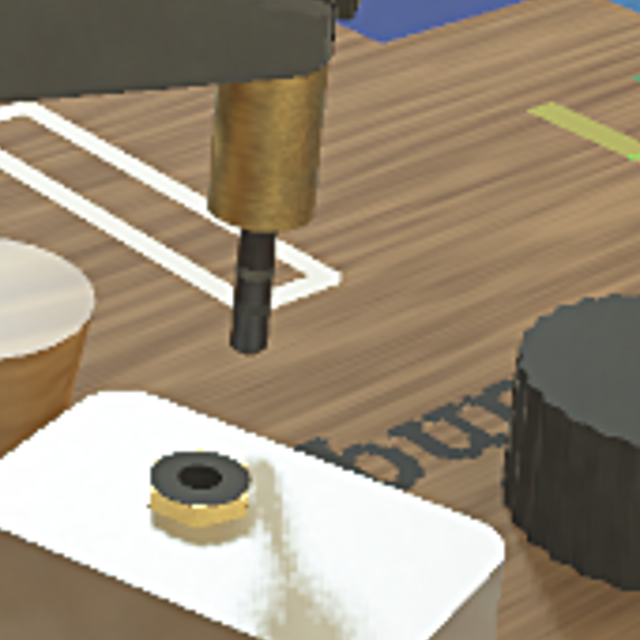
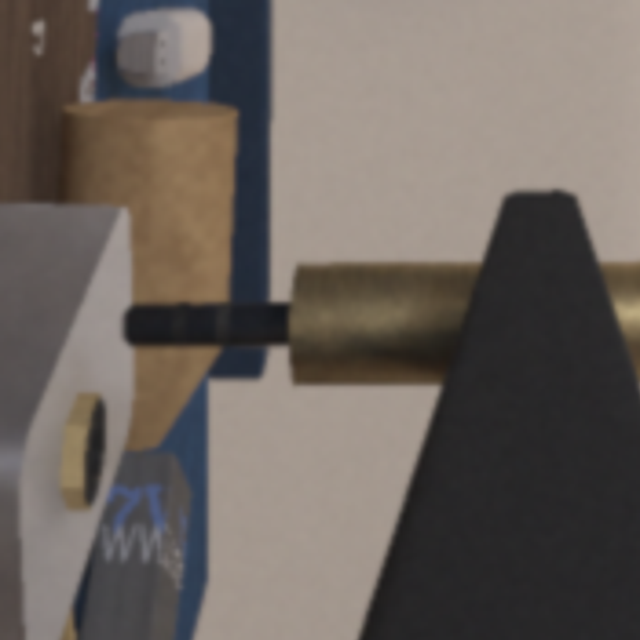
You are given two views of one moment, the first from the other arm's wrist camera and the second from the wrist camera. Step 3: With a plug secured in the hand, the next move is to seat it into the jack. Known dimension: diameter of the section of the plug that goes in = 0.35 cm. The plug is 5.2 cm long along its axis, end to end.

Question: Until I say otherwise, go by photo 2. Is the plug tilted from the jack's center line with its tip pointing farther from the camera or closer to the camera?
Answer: farther
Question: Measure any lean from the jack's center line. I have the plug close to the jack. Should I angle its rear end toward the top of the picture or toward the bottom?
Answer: Bottom
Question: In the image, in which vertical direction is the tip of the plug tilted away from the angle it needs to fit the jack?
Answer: Down
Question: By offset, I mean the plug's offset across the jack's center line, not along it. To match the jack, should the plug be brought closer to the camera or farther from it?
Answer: Farther
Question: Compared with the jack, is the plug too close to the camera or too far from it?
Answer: Too close
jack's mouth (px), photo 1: (199, 477)
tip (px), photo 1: (248, 349)
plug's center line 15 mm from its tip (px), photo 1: (261, 199)
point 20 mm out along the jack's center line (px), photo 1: (213, 272)
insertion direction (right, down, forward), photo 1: [-0.05, 0.92, 0.38]
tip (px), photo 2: (125, 325)
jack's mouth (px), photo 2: (95, 451)
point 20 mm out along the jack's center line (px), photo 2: (326, 457)
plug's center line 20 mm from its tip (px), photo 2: (370, 323)
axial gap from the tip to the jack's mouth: 4 mm
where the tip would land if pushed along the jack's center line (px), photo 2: (77, 323)
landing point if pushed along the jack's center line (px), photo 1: (245, 385)
